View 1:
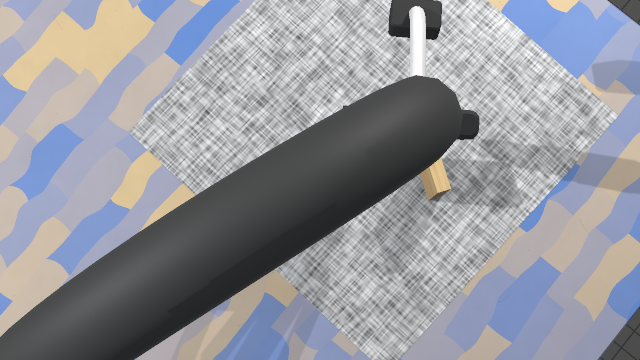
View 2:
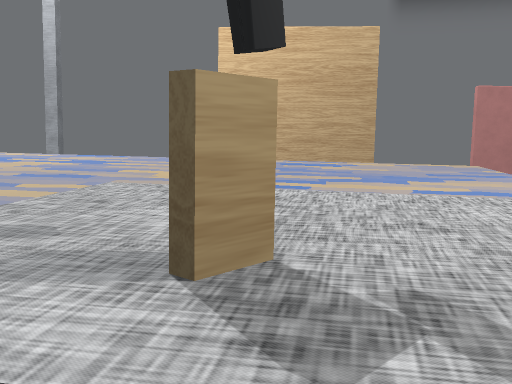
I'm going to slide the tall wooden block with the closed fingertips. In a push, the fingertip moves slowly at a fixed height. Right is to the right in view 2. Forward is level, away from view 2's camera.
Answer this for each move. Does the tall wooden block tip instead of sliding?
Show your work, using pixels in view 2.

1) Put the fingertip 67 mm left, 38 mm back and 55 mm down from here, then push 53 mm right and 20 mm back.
Center of mass: (225, 172)
Path: (110, 159) to (225, 164)
The push is 43 mm up, and the edge of the base is 9 mm past the center of mass.
Tipping takes table friction over about 0.2, and most tables have more.
Answer: Yes
